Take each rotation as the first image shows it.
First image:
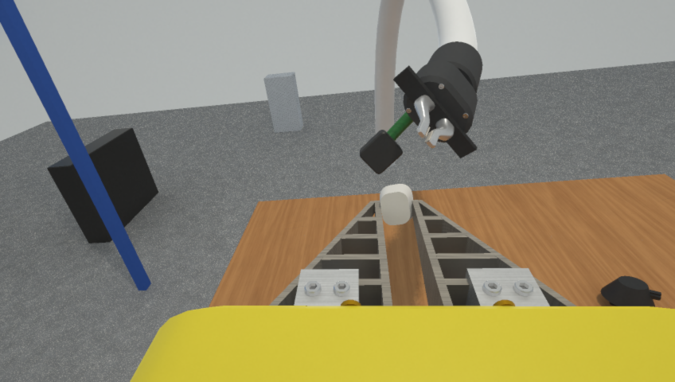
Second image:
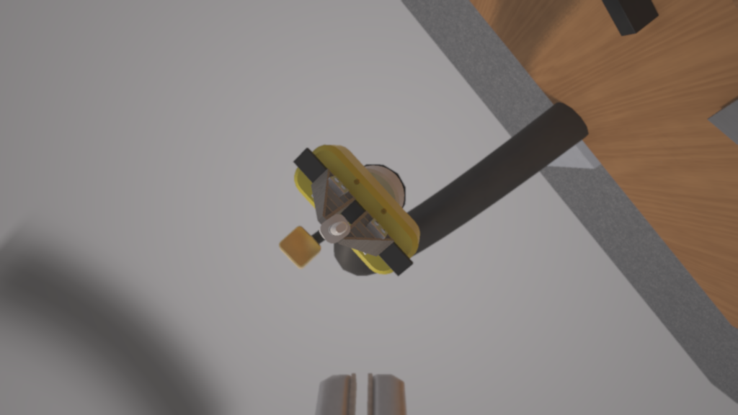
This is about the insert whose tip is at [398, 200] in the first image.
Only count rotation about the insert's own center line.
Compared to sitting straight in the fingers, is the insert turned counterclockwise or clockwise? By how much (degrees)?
Counterclockwise, 8.1 degrees
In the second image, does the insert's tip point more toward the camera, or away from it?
Toward
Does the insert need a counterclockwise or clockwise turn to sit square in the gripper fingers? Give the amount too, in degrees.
Clockwise, 8.1 degrees
